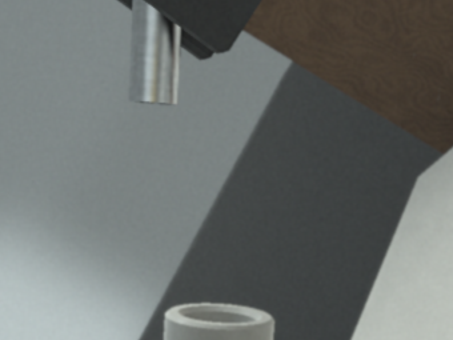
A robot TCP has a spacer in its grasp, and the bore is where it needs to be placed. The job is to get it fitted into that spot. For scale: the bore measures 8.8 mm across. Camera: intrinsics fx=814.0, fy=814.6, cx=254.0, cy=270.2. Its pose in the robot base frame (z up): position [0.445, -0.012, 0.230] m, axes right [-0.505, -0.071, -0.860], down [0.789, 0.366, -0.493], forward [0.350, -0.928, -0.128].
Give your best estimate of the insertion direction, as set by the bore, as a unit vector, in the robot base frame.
[0.87, 0.23, -0.45]
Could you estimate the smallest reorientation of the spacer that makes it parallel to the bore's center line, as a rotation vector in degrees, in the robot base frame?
[0, 0, 0]
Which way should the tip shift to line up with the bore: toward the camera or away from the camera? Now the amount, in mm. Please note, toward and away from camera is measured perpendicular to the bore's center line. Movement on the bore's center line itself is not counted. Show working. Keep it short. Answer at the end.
Tip at (152, 103), bore at (220, 313)
Gap along the axis ≈ 25.2 mm
Pushed straight in, it lands at (144, 271)
Its miss has a component of 37.3 px away from the camera
Scale that way ≈ 1.32 px/mm
Offset = 37.3 / 1.32 = 28.3 mm
So: 28.3 mm toward
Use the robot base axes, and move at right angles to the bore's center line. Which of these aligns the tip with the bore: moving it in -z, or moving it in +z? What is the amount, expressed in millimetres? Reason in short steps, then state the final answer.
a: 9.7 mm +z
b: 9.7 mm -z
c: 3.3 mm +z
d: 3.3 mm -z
Move right ≈ 10.3 mm, along [-0.43, -0.14, -0.89]
Move away from the camera ≈ -28.3 mm, along [0.26, -0.96, 0.02]
z: 10.3 × -0.89 + -28.3 × 0.02 = -9.7 mm
So: b
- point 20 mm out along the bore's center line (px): (231, 143)
